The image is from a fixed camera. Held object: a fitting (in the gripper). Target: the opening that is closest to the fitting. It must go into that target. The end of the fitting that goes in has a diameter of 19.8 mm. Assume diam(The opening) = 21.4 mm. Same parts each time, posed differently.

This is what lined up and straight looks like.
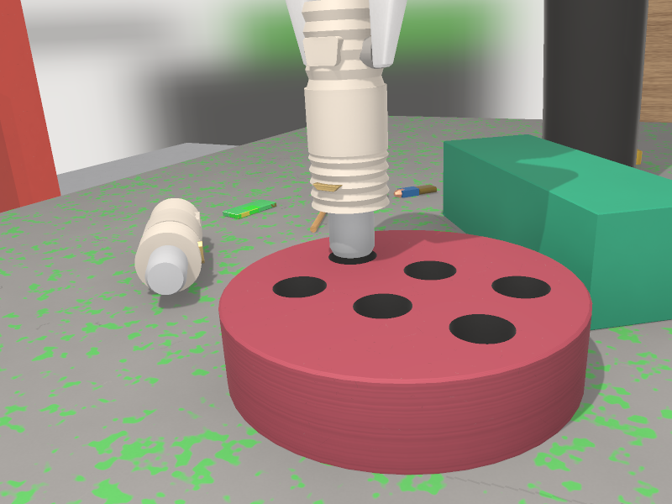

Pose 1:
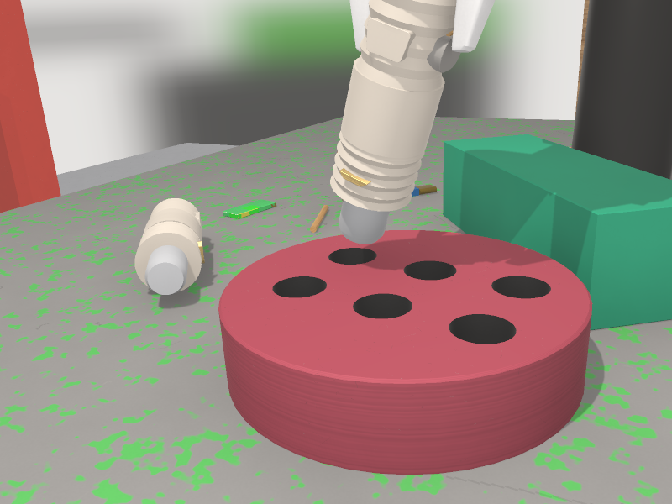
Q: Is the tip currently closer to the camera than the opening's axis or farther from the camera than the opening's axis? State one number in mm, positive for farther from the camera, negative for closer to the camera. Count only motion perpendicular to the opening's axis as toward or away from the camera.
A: -6.2

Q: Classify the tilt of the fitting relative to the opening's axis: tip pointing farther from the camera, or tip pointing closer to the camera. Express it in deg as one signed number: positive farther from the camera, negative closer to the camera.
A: +17

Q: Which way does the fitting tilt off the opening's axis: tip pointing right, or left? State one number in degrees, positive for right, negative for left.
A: -13

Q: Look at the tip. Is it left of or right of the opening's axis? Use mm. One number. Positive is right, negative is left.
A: +3.6
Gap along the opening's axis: 12.9 mm

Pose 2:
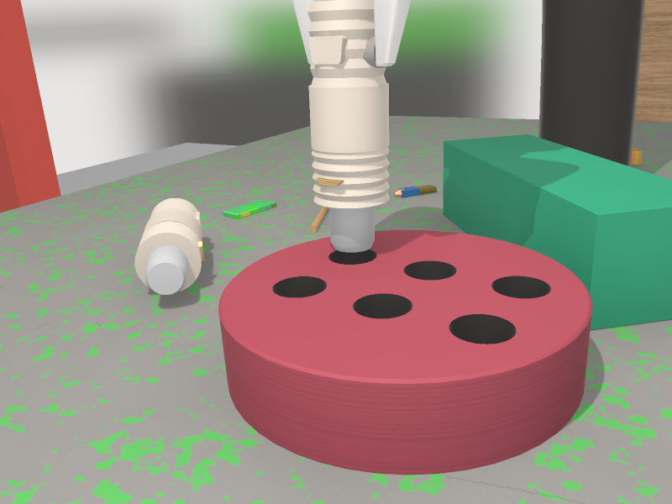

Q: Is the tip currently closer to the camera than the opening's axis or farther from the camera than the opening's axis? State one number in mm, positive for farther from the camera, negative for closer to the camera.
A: +7.2

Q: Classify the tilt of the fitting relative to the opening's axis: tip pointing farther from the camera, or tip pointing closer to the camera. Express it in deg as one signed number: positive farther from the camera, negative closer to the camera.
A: -1

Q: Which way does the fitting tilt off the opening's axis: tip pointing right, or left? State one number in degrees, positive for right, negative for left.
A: -1

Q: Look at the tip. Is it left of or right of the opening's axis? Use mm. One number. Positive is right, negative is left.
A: +0.2
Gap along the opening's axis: 1.9 mm

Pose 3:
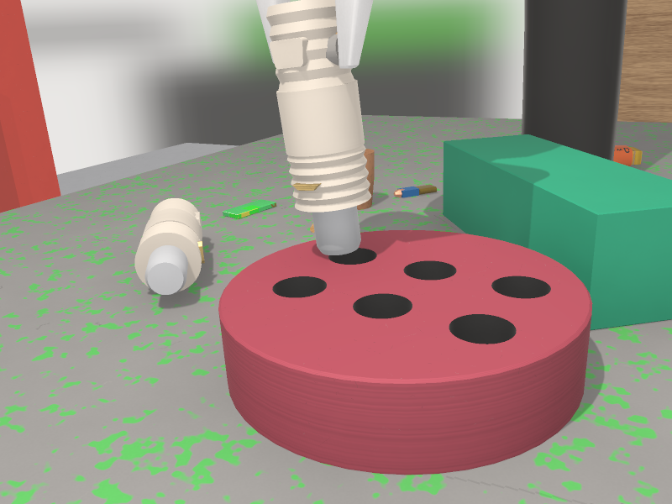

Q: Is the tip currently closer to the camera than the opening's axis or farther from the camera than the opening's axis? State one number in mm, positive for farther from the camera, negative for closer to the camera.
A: +2.3

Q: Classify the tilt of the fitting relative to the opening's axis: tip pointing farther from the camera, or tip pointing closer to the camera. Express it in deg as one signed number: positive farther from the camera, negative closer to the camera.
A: 0

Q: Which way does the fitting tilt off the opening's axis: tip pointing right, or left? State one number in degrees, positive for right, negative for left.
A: +5

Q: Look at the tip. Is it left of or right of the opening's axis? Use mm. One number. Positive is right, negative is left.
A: -5.5
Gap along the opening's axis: 2.8 mm

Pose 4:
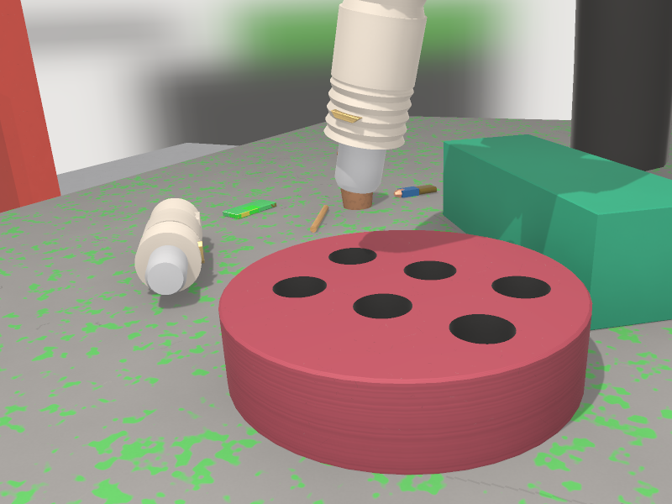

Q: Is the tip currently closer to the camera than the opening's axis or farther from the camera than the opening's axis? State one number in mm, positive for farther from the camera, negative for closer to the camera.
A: +2.3

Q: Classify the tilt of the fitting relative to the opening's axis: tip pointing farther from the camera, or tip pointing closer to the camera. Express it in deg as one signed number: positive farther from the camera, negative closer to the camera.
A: +8

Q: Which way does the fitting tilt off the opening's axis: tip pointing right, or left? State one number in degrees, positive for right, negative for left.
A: -10

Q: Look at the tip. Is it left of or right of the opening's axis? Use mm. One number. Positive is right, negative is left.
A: +3.0
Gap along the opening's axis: 31.1 mm
